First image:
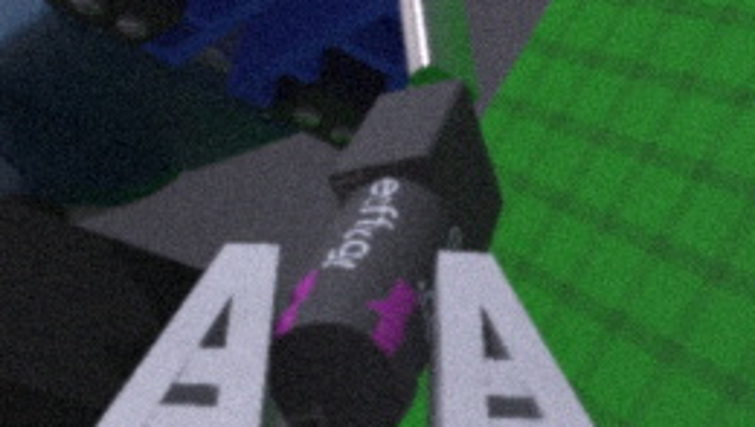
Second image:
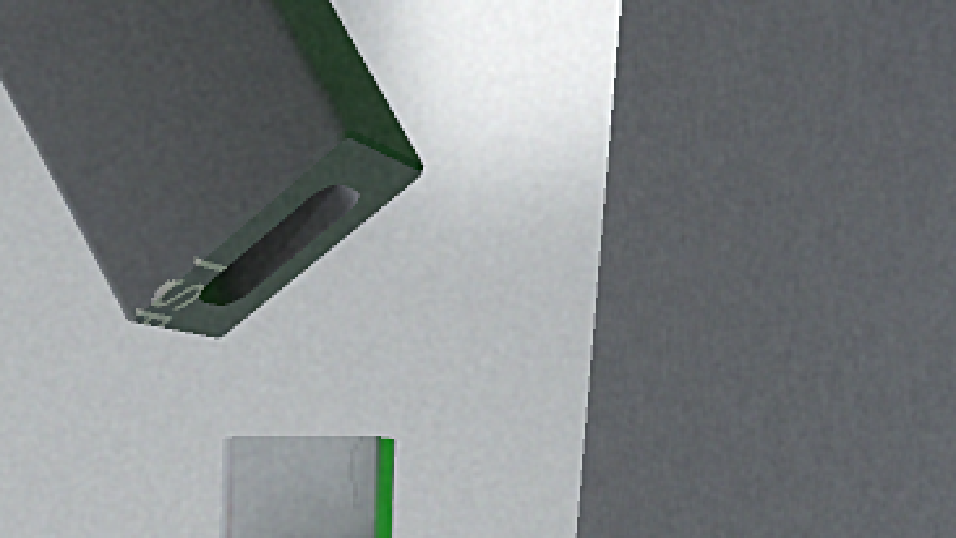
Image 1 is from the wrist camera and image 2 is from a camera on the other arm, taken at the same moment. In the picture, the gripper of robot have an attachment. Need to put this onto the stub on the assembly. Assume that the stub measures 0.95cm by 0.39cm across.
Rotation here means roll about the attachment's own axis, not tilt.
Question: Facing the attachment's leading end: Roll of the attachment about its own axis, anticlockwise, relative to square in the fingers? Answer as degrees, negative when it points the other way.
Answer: -21
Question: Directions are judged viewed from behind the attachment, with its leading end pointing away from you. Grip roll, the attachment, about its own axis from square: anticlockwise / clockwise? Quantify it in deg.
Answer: 21° anticlockwise
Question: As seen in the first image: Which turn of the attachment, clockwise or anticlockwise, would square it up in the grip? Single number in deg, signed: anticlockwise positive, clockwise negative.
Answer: -21
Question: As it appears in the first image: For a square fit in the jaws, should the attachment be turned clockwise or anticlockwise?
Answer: clockwise
